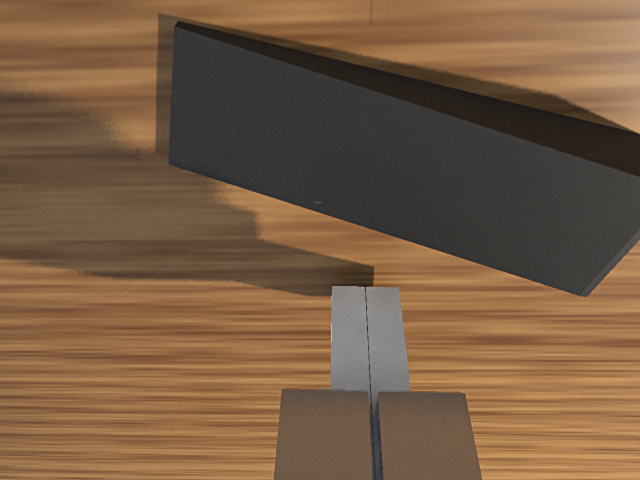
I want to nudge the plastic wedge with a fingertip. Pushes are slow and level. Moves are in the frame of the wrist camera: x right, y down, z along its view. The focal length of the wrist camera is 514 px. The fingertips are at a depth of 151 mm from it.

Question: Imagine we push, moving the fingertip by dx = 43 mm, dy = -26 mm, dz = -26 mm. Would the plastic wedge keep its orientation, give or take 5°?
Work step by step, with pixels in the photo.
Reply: The push goes from (363, 297) to (549, 202).
In the photo, it goes mostly right.
The center of mass is at (454, 175). Projected to the push's height, it's at (452, 167).
The push's line passes below the center of mass.
Pushing right, below the center of mass, turns it counterclockwise.
Answer: No

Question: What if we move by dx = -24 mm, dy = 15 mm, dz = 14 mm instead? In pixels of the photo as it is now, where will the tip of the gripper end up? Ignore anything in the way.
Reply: (284, 339)
